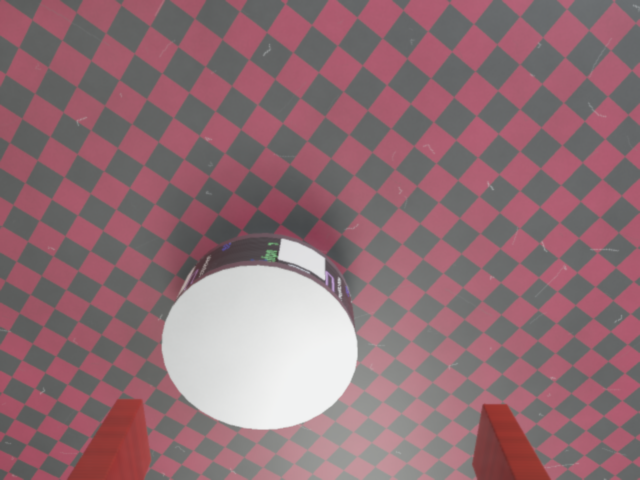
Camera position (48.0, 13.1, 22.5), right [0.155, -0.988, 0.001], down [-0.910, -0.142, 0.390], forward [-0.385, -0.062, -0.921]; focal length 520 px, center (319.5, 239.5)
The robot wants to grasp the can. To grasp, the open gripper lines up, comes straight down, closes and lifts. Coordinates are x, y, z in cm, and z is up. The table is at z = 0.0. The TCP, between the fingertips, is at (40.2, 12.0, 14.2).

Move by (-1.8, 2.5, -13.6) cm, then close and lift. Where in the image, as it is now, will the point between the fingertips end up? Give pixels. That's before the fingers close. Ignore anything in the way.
(255, 239)

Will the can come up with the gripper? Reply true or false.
false

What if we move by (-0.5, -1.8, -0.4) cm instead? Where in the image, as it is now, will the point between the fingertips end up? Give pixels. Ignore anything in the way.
(391, 447)

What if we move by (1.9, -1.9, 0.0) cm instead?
(424, 369)

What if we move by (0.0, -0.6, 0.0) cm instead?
(342, 436)

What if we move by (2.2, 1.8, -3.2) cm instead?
(253, 260)
